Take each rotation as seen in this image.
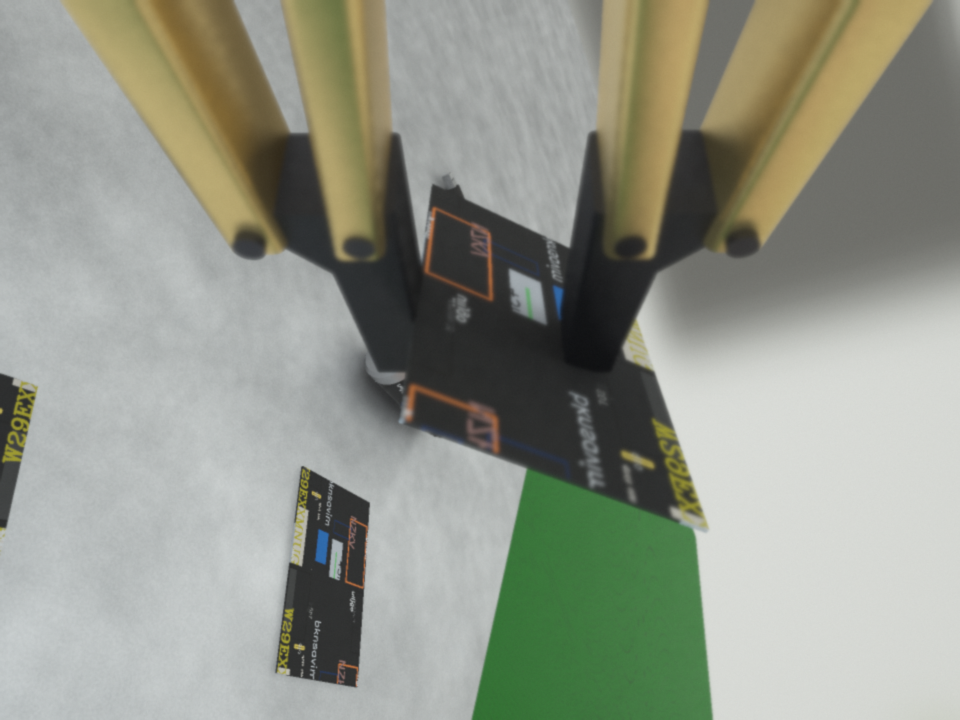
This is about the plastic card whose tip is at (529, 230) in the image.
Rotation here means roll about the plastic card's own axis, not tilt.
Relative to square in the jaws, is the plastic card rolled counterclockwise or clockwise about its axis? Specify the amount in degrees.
clockwise, 27.4°
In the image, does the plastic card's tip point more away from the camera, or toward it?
away
